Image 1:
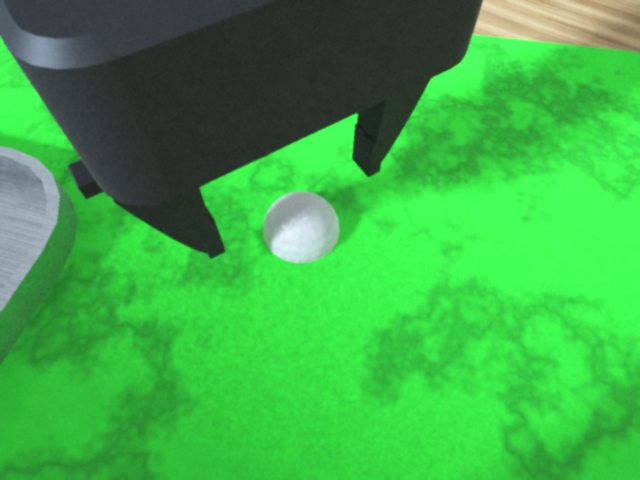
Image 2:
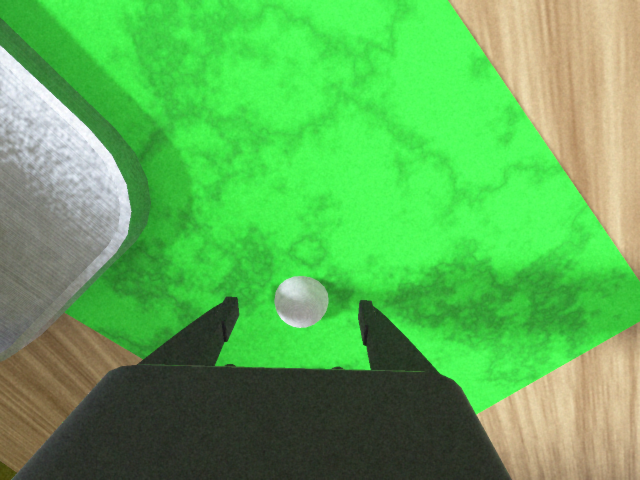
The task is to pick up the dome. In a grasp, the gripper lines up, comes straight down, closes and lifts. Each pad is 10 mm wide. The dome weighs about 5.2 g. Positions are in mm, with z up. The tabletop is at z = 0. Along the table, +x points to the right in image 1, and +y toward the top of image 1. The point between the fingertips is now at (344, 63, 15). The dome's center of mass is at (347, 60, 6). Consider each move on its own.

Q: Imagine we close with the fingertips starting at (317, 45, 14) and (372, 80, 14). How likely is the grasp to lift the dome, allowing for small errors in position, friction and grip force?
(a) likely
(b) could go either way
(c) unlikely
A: c

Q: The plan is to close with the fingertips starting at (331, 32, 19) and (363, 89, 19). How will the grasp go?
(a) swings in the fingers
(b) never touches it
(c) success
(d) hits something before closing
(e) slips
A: b
